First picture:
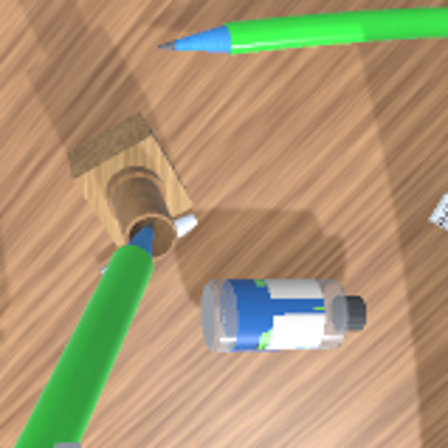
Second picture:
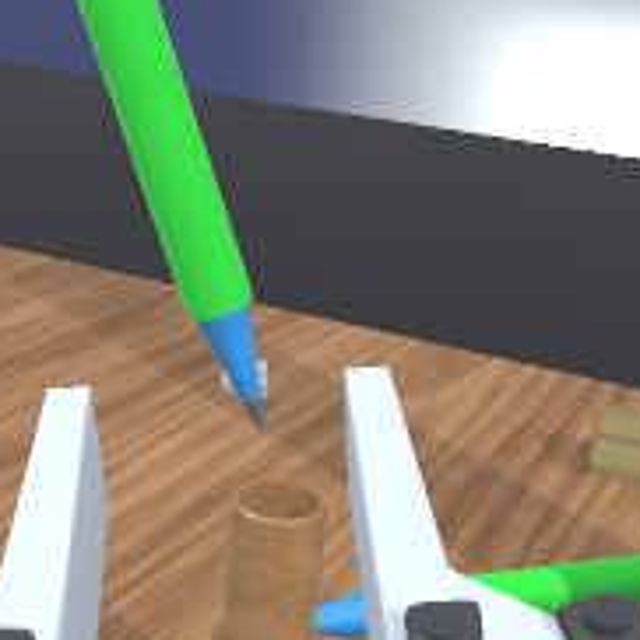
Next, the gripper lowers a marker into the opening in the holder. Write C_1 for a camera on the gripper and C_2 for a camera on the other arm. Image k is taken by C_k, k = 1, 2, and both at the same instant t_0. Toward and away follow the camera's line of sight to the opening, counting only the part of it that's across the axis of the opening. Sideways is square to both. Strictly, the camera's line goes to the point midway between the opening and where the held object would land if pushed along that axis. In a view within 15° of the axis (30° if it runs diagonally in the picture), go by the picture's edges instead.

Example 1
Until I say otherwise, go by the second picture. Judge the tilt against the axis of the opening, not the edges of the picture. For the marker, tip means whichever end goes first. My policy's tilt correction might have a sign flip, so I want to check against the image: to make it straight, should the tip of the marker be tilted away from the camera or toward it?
The tip should be tilted toward the camera.
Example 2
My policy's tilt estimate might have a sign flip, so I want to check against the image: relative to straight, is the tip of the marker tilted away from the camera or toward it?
The tip is tilted away from the camera.
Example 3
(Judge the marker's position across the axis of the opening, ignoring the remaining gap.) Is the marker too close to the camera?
No.
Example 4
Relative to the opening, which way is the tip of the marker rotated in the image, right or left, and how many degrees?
Right, 20.2 degrees
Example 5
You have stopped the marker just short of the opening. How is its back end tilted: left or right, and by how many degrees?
Left, 20.2°
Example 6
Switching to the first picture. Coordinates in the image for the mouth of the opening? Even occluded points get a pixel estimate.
[151, 237]
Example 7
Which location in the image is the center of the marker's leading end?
[151, 223]
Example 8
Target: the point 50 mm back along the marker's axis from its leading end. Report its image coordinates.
[115, 301]
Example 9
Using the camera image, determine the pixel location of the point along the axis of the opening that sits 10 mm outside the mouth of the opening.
[156, 251]
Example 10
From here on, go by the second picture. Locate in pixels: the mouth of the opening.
[279, 499]
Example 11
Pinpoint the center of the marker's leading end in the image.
[261, 427]
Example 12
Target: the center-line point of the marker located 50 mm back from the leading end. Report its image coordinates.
[184, 200]
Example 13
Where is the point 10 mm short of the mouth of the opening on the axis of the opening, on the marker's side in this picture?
[283, 453]
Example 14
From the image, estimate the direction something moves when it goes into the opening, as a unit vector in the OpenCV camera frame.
[-0.06, 0.93, 0.35]
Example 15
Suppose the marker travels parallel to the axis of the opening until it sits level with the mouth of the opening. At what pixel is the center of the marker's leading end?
[257, 476]
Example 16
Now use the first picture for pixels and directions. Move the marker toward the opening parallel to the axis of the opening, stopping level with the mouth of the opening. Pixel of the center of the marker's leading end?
[146, 209]
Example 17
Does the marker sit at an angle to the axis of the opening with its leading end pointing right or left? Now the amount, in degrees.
Right, 20.5 degrees
